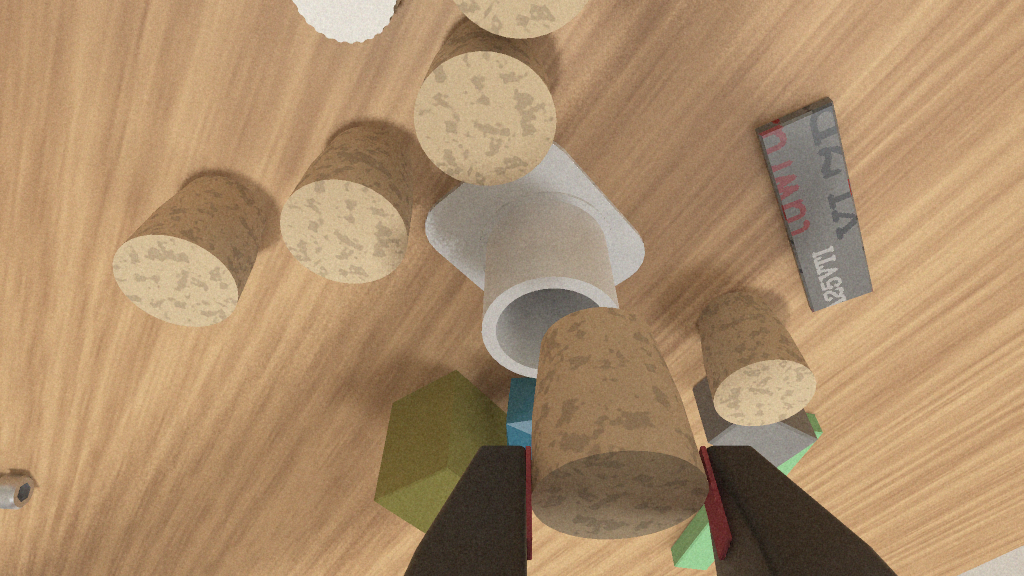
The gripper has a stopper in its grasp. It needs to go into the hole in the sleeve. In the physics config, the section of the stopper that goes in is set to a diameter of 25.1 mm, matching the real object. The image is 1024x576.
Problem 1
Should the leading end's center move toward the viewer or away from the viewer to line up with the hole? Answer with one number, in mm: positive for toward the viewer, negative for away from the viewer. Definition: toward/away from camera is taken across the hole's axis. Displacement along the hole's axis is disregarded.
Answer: -17.2
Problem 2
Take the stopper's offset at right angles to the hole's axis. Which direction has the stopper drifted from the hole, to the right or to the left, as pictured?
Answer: It has drifted to the right.
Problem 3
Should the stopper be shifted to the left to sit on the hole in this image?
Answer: Yes
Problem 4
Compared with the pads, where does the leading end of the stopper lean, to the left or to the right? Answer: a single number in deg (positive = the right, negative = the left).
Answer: -1.2
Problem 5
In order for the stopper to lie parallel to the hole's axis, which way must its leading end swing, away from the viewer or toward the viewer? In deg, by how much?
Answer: Away, 3.9°
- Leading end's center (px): (596, 347)
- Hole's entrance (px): (551, 331)
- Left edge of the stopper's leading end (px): (540, 352)
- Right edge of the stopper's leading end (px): (653, 341)
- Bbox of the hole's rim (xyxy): [496, 288, 607, 370]
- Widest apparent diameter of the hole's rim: 112 px
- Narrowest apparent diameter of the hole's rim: 81 px
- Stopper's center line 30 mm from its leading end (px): (618, 496)
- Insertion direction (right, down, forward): [-0.01, -0.64, 0.77]
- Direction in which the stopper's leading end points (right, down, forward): [-0.02, -0.69, 0.73]
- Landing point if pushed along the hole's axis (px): (585, 269)
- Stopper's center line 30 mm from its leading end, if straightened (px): (617, 489)
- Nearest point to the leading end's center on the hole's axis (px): (557, 410)
